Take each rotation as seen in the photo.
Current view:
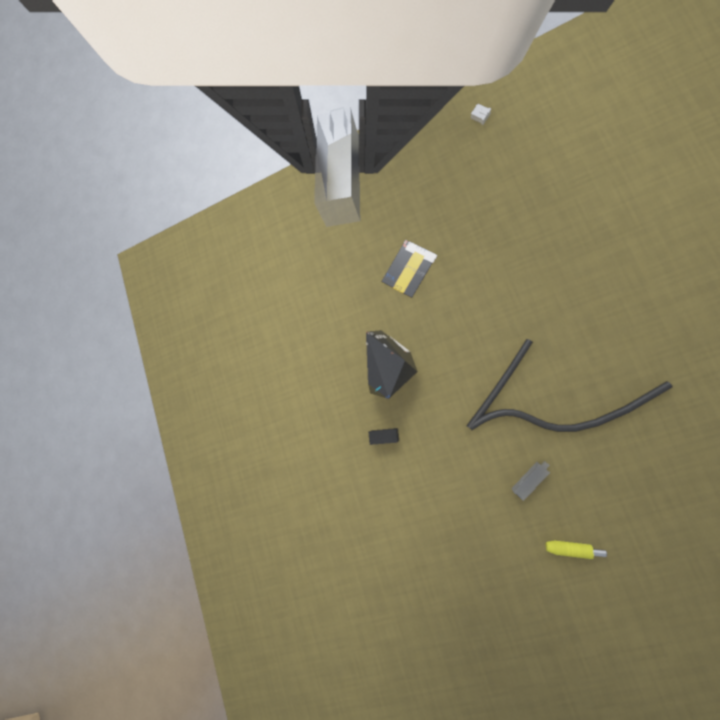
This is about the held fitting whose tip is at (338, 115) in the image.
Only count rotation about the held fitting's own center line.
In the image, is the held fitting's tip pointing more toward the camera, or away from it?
Away

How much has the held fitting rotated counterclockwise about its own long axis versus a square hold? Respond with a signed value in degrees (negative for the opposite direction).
+14
